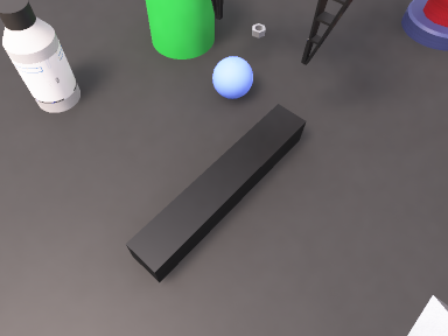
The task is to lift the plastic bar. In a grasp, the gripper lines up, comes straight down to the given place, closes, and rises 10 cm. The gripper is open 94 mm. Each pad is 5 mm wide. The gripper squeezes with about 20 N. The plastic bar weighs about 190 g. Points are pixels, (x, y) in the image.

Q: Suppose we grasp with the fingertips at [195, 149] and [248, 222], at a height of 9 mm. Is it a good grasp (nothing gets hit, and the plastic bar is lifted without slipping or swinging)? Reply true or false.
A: true
